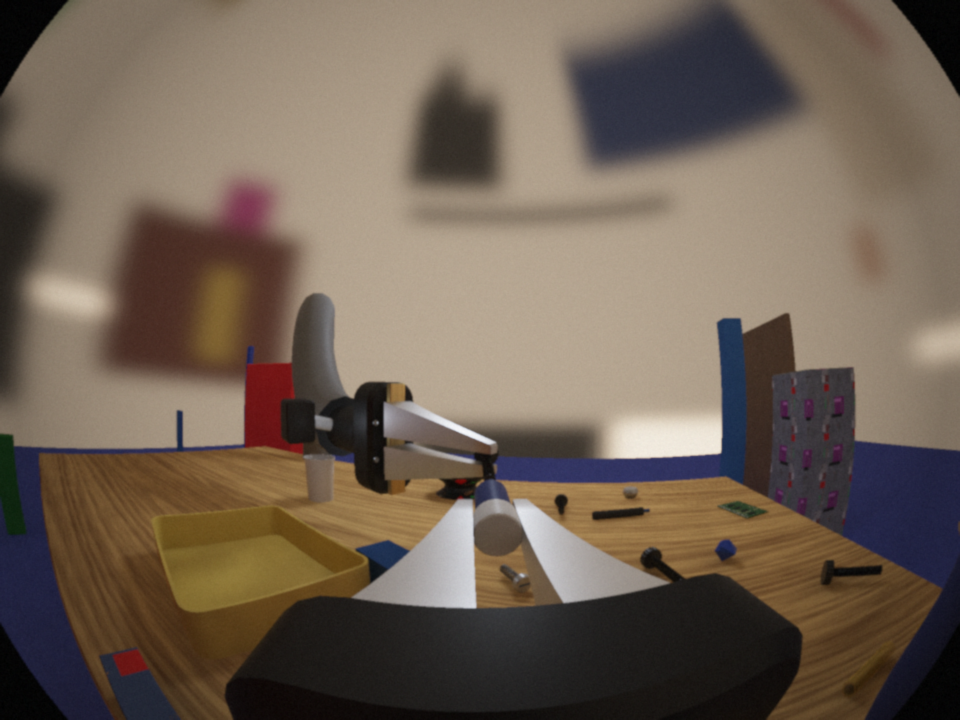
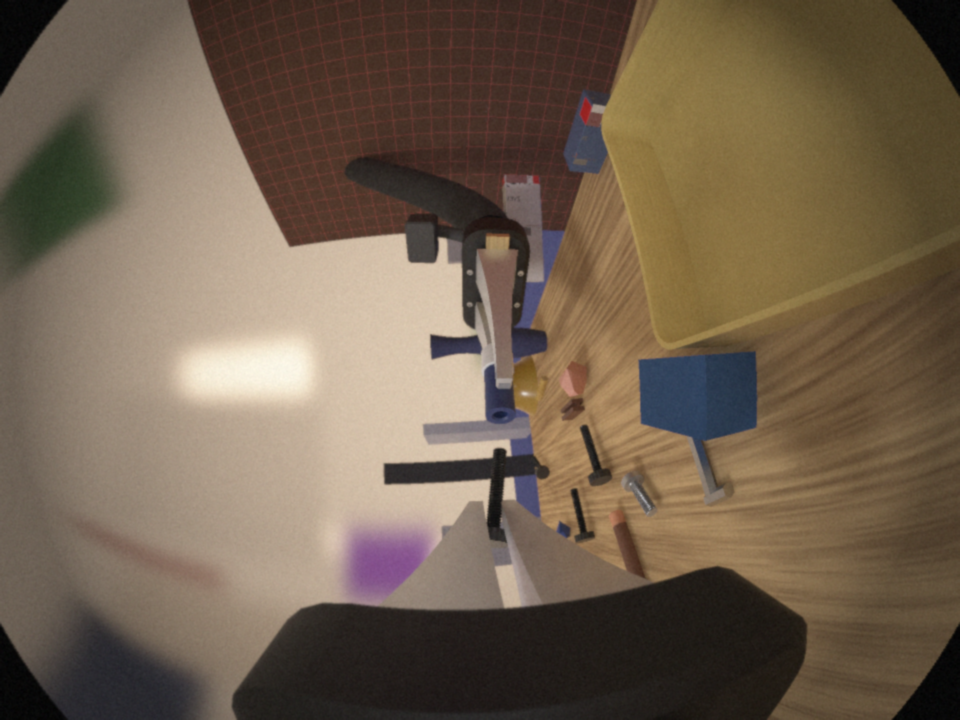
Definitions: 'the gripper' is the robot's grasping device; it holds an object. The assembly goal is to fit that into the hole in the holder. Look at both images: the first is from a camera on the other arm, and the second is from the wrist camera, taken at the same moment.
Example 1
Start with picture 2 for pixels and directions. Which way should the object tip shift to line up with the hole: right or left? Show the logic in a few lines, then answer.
Tip at (500, 450), hole at (500, 416)
Gap along the axis ≈ 22.7 mm
Pushed straight in, it lands at (498, 416)
Its miss has a component of 2.5 px left
Scale that way ≈ 1.67 px/mm
Offset = 2.5 / 1.67 = 1.5 mm
Answer: Right
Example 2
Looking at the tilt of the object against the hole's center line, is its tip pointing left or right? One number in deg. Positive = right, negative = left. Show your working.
Tip at (500, 450)
50 mm back along its center line: (492, 536)
If it were straight, that would be at (504, 537)
The difference has a component of 11.9 px left
At about 2.02 px/mm, that's 11.9 / 2.02 = 5.9 mm
Its tail end leans asin(5.9 / 50) = 7° that way, so its tip points right
Answer: +7
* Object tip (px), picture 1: (489, 480)
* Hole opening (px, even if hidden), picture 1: (490, 494)
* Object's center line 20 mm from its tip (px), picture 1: (488, 468)
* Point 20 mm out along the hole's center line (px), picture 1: (489, 483)
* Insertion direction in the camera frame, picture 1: [0.03, -0.04, -1.00]
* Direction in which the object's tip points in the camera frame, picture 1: [0.03, 0.08, -1.00]
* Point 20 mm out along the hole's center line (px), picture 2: (502, 445)
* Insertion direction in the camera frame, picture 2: [-0.01, -0.74, 0.67]
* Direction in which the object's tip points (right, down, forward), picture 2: [0.10, -0.73, 0.68]
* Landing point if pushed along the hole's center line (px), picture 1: (492, 492)
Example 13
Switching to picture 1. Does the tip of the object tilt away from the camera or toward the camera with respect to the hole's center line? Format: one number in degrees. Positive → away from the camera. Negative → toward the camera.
+7
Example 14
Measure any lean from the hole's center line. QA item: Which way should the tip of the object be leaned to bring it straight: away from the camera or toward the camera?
The tip should be leaned 7° toward the camera.
